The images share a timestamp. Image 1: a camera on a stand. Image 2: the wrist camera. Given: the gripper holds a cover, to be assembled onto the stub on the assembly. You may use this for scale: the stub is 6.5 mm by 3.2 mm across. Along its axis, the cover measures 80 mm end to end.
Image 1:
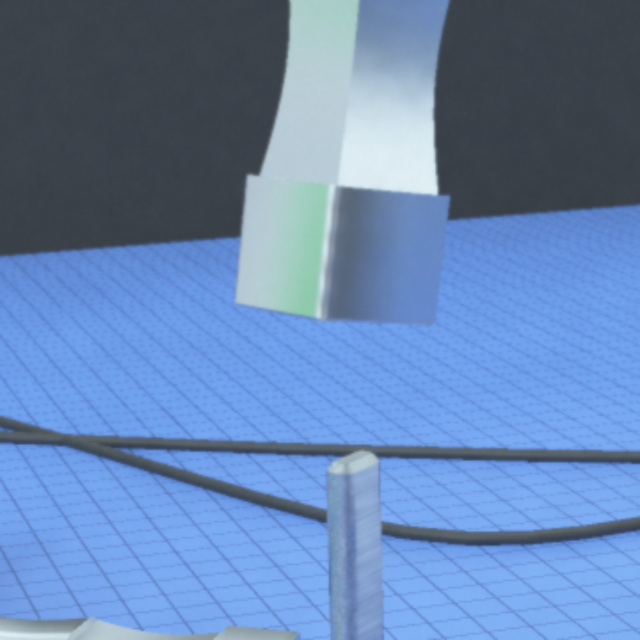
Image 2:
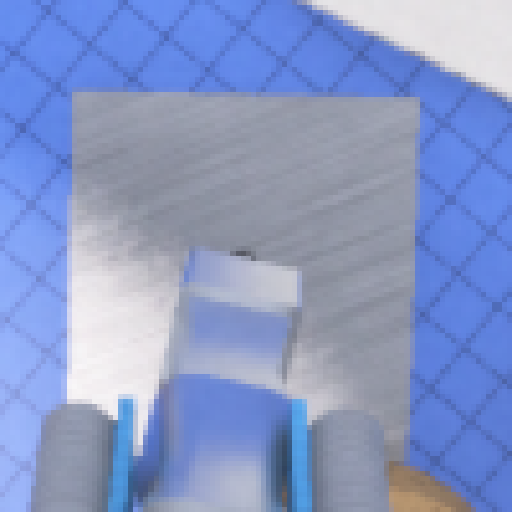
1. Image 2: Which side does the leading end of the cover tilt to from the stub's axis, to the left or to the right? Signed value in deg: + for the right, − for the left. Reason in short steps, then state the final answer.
Leading end at (230, 326)
30 mm back along its center line: (219, 434)
If it were straight, that would be at (231, 376)
The difference has a component of 12.1 px to the left
At about 11.07 px/mm, that's 12.1 / 11.07 = 1.1 mm
Its rear end leans asin(1.1 / 30) = 2° that way, so its leading end points to the right
Answer: 2
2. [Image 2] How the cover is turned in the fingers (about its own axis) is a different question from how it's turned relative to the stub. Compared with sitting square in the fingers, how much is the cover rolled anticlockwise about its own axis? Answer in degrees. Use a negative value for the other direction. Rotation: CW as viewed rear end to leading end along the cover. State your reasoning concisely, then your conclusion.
Across its leading end, its midline runs from (173, 313) to (286, 339)
Square in the fingers, that would run from (172, 324) to (288, 328)
So it's rolled about 12° clockwise
Answer: -12
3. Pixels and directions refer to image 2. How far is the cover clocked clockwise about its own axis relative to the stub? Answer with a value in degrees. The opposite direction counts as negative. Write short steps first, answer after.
Across its leading end, its midline runs from (173, 313) to (286, 339)
Matched to the stub, that would run from (172, 324) to (288, 328)
So it's rolled about 12° clockwise
Answer: 12
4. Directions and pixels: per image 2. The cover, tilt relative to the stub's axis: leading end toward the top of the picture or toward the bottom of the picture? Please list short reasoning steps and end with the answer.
Leading end at (230, 326)
30 mm back along its center line: (219, 434)
If it were straight, that would be at (231, 376)
The difference has a component of 59.5 px toward the bottom of the picture
At about 10.86 px/mm, that's 59.5 / 10.86 = 5.5 mm
Its rear end leans asin(5.5 / 30) = 11° that way, so its leading end points toward the top of the picture
Answer: Up
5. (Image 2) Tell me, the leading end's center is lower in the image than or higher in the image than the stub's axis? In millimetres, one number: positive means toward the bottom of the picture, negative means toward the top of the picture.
-5.6
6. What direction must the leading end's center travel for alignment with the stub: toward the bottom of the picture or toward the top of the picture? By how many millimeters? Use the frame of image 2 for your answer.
5.6 mm down
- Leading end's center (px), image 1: (335, 315)
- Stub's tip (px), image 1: (352, 457)
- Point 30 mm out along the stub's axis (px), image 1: (345, 149)
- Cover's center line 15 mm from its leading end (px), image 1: (352, 153)
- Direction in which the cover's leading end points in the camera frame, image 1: [-0.10, 0.98, 0.14]
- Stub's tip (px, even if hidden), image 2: (247, 355)
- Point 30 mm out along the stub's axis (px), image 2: (251, 405)
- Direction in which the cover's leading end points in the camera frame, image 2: [0.07, -0.27, 0.96]
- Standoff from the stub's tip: 15.4 mm
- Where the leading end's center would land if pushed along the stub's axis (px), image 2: (229, 306)
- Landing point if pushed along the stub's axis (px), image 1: (339, 474)
